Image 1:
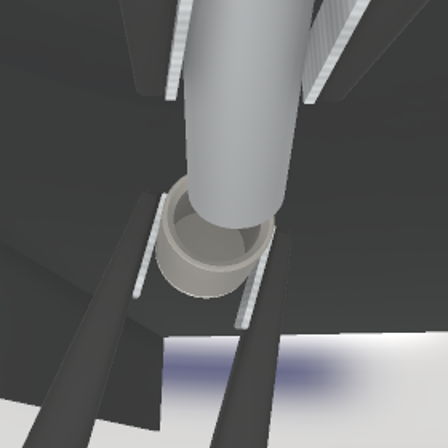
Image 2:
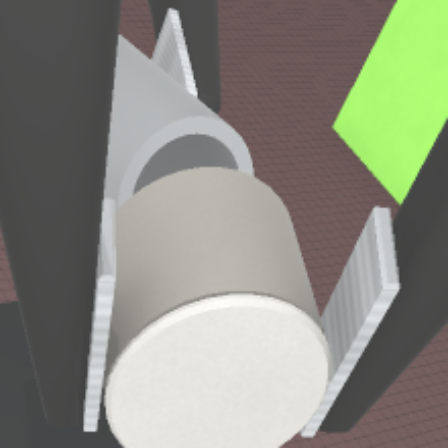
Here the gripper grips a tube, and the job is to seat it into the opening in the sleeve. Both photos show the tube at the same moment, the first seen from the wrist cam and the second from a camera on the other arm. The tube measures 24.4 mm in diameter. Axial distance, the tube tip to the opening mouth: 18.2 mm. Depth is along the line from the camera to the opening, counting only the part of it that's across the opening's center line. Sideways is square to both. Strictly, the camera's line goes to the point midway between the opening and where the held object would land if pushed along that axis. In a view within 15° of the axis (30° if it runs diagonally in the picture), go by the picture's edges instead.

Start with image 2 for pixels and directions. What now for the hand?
Swing the tube's tail end 15 deg to the right and 8 deg nearer to the camera, pivoting on its tip. Move the tube 1.3 mm to the left and 1.0 mm nearer to the camera. Then guide it straight in.
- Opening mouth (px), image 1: (218, 217)
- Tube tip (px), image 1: (235, 190)
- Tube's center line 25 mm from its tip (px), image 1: (239, 118)
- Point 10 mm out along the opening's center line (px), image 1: (224, 203)
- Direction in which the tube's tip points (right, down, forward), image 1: [0.10, 0.54, 0.84]
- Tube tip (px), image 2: (185, 199)
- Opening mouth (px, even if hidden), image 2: (191, 266)
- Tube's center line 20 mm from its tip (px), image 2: (148, 159)
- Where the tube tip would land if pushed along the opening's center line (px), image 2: (200, 269)
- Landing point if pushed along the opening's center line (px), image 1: (224, 217)
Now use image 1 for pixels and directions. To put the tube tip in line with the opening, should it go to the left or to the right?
Left
